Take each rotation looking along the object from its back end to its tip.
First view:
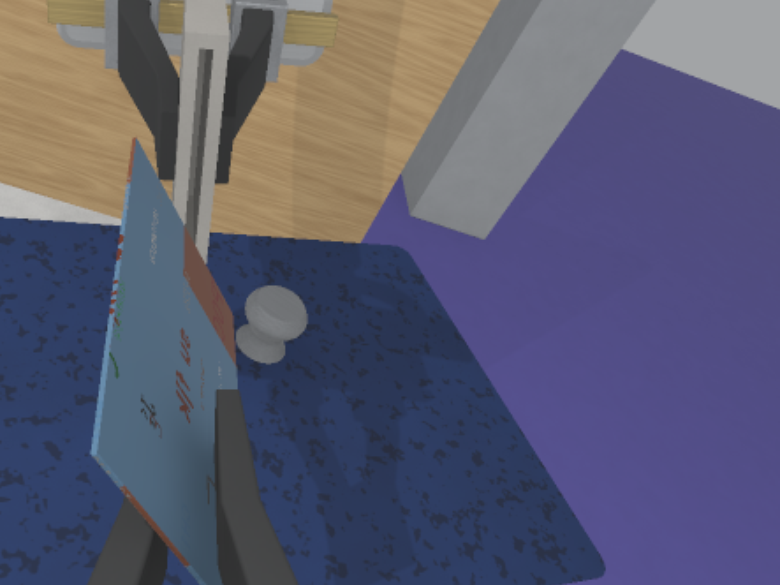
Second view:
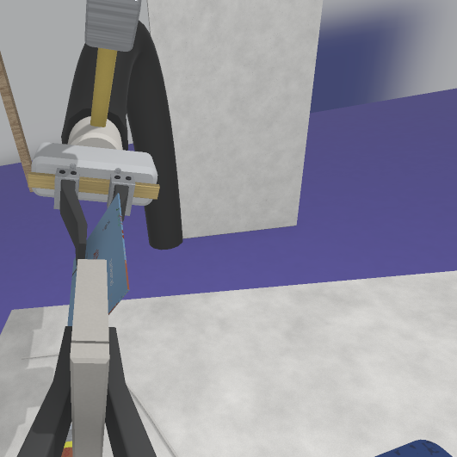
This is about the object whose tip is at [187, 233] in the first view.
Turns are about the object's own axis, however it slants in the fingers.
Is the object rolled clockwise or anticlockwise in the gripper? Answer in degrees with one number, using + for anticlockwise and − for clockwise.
24
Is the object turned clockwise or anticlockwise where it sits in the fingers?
Anticlockwise
